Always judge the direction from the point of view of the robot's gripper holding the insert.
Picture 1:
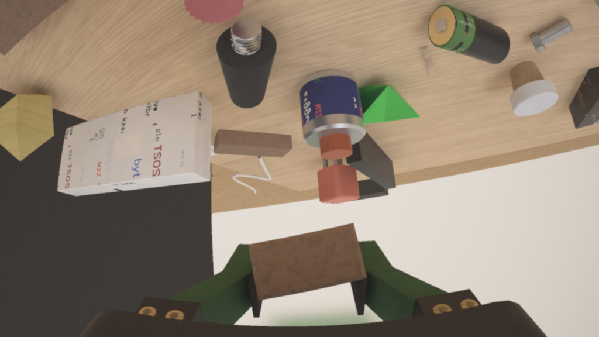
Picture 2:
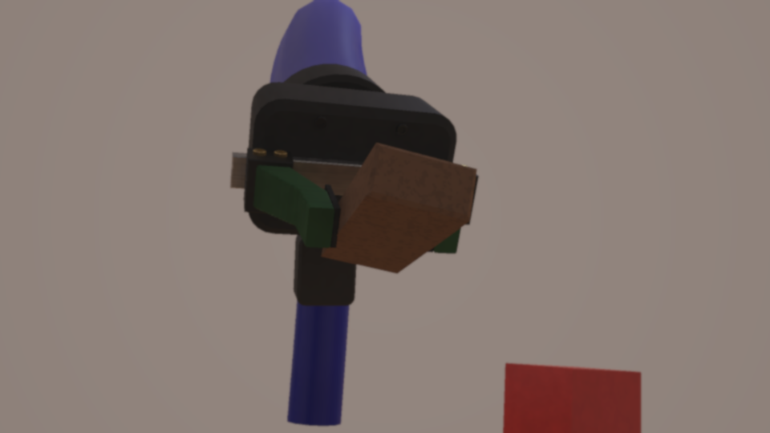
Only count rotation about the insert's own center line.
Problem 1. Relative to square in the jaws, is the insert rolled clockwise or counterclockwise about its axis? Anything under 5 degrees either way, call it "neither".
counterclockwise
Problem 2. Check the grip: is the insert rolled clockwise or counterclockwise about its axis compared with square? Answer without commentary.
counterclockwise
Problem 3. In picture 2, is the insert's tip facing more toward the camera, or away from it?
toward
